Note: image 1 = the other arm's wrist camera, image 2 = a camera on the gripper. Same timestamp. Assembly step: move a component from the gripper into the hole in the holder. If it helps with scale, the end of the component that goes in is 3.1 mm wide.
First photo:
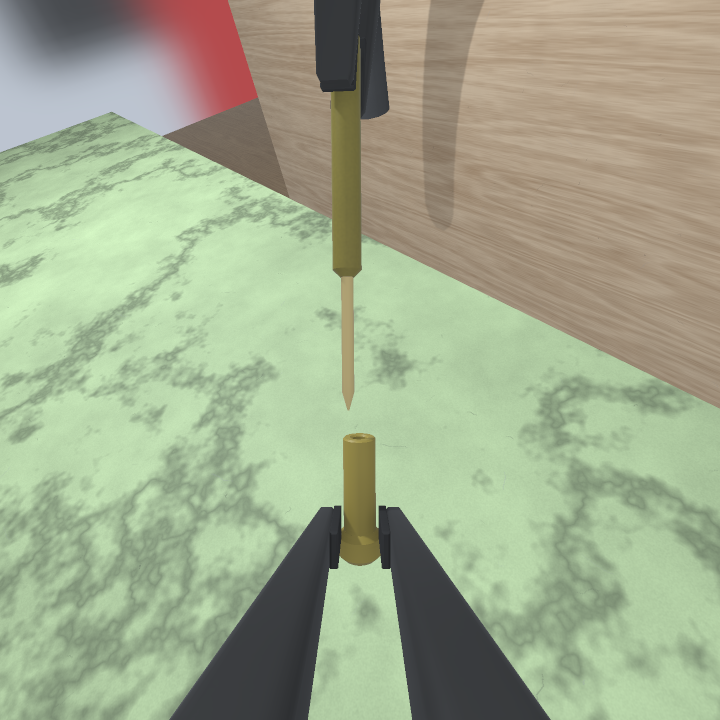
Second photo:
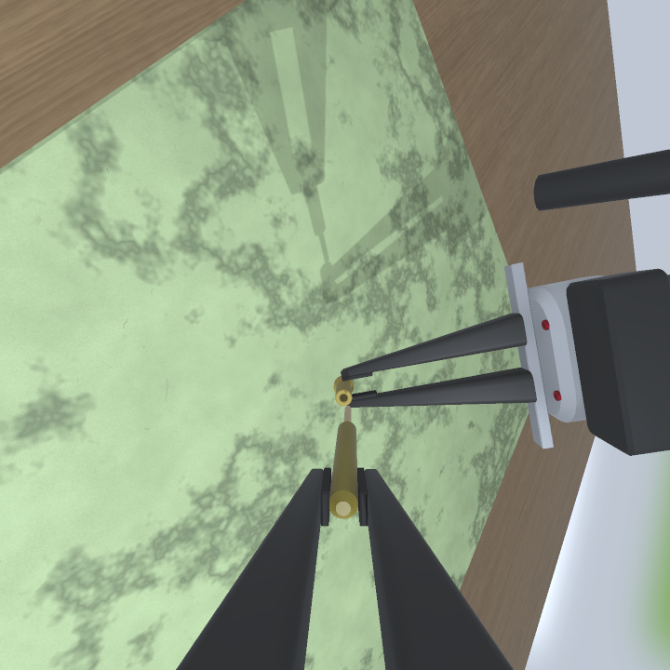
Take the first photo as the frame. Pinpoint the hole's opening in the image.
[359, 436]
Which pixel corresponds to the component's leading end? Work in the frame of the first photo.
[348, 410]
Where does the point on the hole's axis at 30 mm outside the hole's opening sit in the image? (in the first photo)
[358, 318]
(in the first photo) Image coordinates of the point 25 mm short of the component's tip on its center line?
[347, 309]
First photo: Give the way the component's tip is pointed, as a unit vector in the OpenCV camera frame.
[0.01, 1.00, 0.05]
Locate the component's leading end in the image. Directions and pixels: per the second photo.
[348, 406]
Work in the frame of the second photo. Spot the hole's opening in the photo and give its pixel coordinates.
[343, 398]
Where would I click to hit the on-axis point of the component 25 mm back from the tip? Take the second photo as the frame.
[347, 422]
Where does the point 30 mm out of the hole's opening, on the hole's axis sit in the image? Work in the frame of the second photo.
[343, 415]
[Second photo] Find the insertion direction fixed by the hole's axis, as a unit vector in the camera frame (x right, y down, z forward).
[0.02, -0.07, 1.00]
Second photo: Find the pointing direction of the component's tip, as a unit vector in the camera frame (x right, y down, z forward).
[0.05, -0.08, 1.00]
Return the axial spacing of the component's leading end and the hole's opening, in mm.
7.1
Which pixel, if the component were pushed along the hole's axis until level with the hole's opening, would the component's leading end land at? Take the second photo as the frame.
[348, 402]
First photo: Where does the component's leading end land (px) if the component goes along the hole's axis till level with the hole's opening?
[348, 438]
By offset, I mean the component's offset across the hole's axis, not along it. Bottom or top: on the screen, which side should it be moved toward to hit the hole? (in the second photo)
top
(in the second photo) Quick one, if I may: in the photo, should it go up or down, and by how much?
Up, 2.3 mm
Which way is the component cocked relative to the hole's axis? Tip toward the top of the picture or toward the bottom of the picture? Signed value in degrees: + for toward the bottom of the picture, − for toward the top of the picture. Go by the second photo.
-0.3
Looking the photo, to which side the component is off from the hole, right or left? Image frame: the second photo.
Right
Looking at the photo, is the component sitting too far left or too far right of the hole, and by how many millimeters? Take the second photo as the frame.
Too far right, 2.1 mm
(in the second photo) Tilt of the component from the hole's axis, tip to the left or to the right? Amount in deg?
1.4° right
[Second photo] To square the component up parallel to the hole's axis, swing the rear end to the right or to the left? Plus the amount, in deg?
1.4° right
